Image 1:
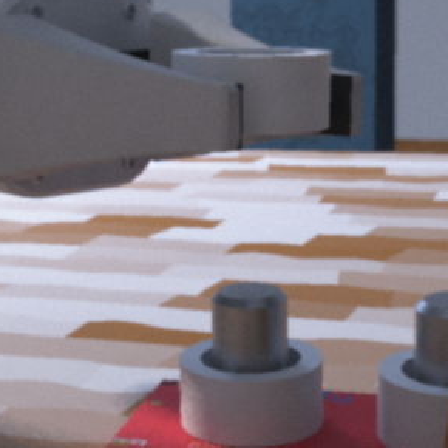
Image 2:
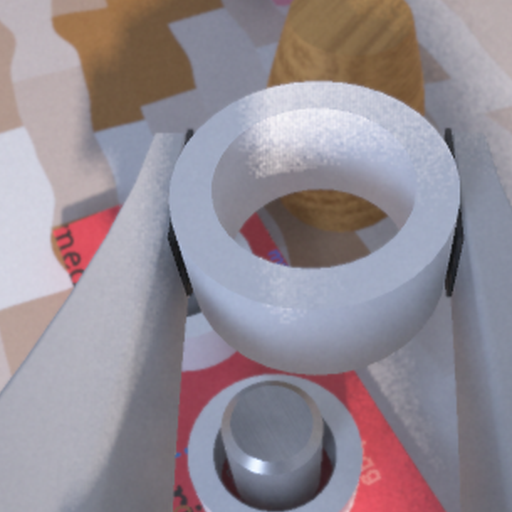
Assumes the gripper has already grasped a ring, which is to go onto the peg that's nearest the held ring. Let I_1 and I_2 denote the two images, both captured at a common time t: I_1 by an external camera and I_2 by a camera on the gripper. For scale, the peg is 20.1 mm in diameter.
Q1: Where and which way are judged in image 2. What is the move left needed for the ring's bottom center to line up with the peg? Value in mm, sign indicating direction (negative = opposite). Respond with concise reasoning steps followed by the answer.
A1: Bottom at (318, 259), peg at (271, 423)
Gap along the axis ≈ 45.0 mm
Pushed straight on, it lands at (314, 383)
Its miss has a component of 43.7 px right
Scale that way ≈ 5.09 px/mm
Offset = 43.7 / 5.09 = 8.6 mm
=> 8.6
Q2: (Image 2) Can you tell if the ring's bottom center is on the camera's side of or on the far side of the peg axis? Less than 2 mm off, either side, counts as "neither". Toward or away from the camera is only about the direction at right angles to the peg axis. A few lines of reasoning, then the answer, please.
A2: Image 2: bottom at (318, 259), peg at (271, 423)
Image 1: bottom at (249, 126), peg at (249, 290)
Let g be the gap along the axis, d the offset away from image 2's camera, and s the offset to the right in image 2
s ≈ 8.6 mm
In image 2 it looks 23.3 mm out along the axis: 0.36 g + 0.93 d - 0.08 s = 23.3
In image 1 it looks 40.0 mm out along the axis: 0.96 g - 0.18 d - 0.21 s = 40.0
Solving: g = 45.1 mm, d = 8.3 mm
=> Far side
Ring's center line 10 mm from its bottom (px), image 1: (250, 85)
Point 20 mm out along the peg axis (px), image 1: (247, 215)
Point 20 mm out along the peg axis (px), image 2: (267, 381)
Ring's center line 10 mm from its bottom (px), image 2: (315, 218)
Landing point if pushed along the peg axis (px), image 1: (253, 303)
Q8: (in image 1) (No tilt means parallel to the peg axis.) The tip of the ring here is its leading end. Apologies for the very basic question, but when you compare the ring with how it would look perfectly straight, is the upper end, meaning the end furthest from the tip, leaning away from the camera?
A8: Yes
